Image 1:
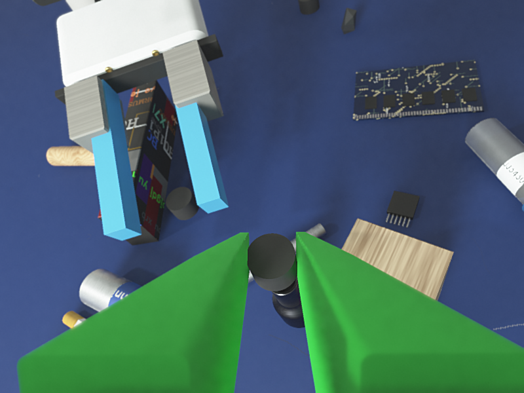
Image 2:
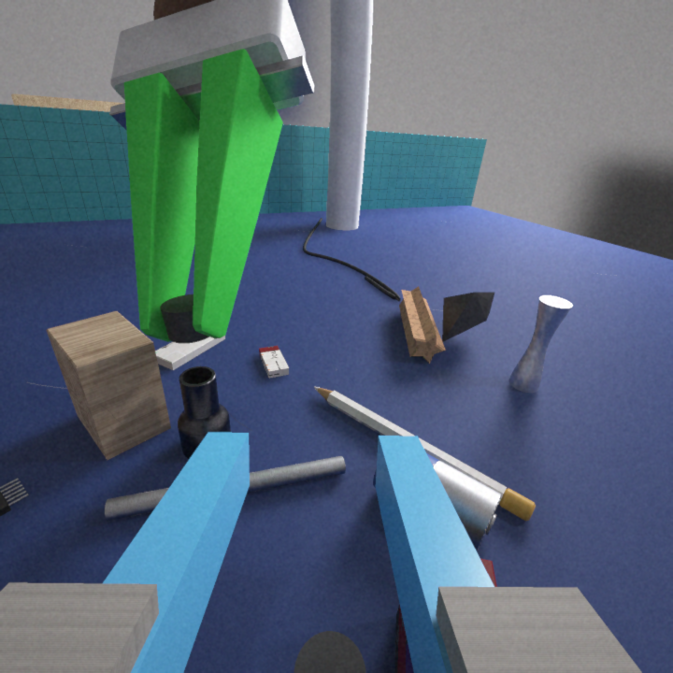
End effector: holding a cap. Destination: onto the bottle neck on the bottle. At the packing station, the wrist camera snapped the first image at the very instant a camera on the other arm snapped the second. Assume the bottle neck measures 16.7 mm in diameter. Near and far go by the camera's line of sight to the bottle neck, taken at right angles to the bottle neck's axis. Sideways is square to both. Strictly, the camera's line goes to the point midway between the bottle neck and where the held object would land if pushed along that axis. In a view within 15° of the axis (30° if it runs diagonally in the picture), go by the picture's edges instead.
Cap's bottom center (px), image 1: (275, 269)
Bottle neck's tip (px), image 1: (282, 279)
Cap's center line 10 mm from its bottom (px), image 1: (272, 260)
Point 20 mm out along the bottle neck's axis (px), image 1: (272, 263)
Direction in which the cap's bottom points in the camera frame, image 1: [0.17, 0.55, 0.82]
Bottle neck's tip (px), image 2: (197, 375)
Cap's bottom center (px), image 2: (193, 332)
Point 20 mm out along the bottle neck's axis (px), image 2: (192, 339)
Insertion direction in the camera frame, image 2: [-0.07, 0.87, 0.49]
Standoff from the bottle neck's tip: 21 mm
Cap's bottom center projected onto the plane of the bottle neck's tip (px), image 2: (198, 370)
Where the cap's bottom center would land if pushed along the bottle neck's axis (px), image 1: (285, 285)
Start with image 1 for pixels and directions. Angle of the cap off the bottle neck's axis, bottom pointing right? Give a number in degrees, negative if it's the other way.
-5
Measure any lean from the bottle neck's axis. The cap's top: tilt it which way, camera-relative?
Away from the camera.
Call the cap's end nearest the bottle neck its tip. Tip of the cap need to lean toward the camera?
Yes
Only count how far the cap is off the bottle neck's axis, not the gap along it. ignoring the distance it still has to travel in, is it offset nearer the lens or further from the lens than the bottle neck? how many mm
nearer the lens, 4 mm
